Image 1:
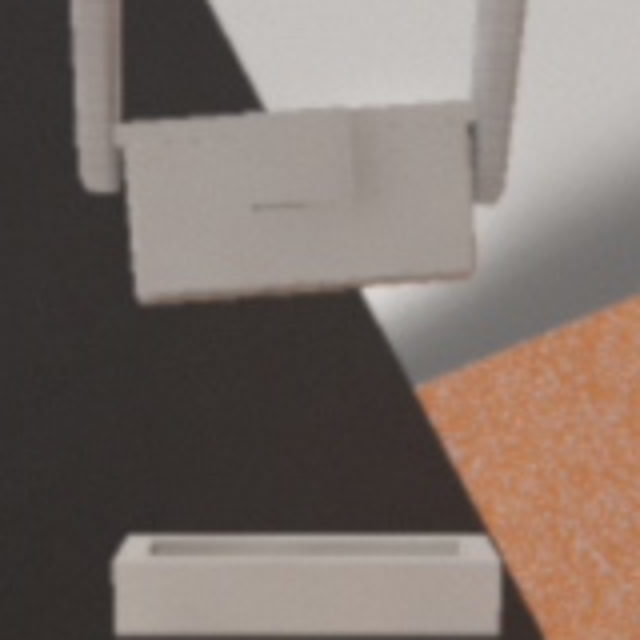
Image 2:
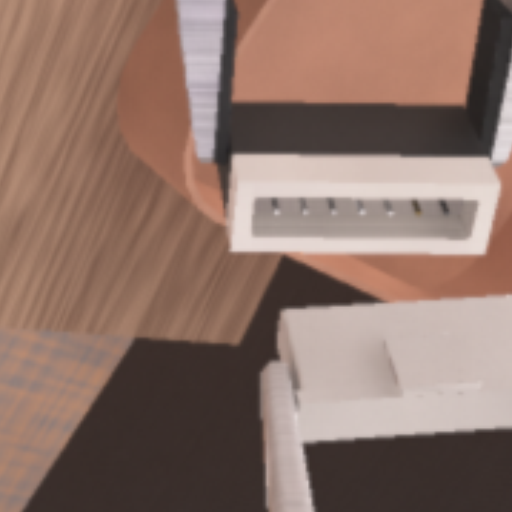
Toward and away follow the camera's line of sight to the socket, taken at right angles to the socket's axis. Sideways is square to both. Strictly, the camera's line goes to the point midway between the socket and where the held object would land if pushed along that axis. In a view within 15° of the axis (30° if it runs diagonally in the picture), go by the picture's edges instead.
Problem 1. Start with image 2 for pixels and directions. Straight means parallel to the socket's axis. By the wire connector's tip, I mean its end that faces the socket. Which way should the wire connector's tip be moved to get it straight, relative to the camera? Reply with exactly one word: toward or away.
away

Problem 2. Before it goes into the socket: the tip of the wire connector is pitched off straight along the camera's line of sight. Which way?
Toward the lens

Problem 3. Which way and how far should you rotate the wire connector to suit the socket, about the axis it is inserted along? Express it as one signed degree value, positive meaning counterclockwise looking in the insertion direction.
-2°

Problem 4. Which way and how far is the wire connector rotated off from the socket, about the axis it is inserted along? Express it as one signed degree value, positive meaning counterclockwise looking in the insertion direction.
+2°

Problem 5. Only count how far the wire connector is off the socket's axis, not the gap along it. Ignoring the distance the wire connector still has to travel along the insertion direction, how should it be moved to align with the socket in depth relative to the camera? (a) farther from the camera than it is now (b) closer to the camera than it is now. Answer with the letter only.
a

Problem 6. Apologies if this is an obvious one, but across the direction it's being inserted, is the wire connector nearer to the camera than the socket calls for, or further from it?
nearer

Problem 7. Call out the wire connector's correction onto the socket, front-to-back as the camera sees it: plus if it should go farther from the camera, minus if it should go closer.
+2.0 mm

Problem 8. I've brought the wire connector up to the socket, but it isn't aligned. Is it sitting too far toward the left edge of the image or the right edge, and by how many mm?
The right edge, 0.9 mm

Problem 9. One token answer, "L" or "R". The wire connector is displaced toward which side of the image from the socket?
R
